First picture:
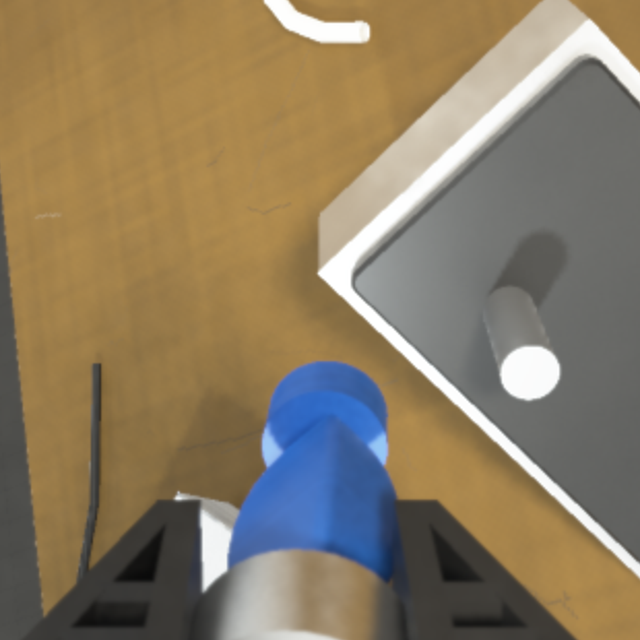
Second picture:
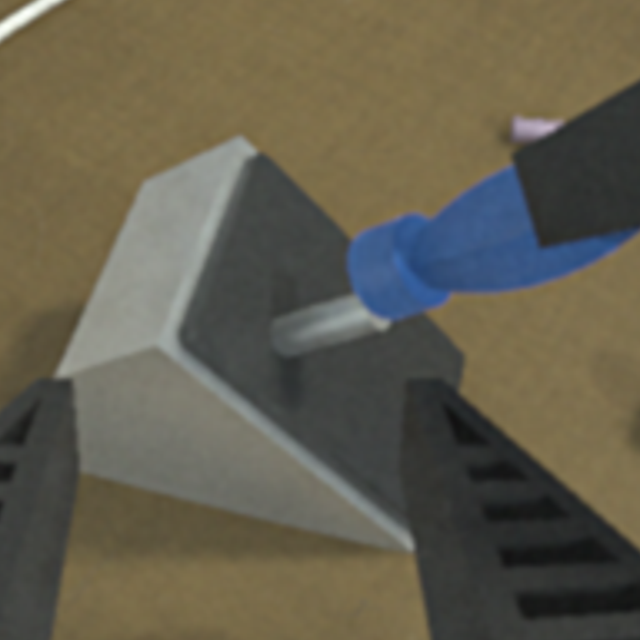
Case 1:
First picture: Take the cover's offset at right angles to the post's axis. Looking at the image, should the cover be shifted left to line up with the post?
No

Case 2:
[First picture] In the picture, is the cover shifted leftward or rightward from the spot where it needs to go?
It's shifted leftward.

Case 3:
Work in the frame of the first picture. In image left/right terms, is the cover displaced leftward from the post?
Yes

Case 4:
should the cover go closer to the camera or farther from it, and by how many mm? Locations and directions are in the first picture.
farther from the camera, 10.3 mm

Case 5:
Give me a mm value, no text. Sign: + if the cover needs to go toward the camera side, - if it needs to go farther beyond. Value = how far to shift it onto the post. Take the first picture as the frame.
-10.3

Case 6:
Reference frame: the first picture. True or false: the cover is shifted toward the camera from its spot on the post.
True

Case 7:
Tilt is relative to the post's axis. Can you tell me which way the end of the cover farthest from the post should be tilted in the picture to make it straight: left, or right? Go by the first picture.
Right

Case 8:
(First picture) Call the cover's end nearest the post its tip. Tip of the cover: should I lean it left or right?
Left.

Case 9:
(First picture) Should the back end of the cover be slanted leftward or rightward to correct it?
It should be slanted rightward.
